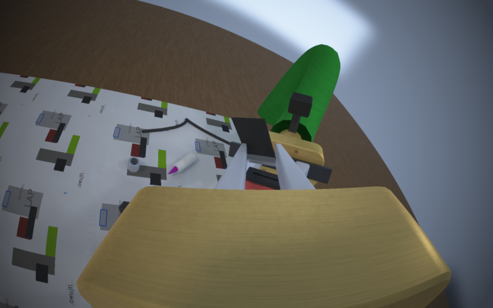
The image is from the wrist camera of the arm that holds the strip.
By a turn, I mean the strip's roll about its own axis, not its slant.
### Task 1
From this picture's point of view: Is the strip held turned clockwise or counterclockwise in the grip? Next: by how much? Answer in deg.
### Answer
23 degrees clockwise

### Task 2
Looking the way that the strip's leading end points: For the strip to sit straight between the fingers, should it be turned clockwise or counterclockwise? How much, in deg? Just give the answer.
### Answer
23 degrees counterclockwise
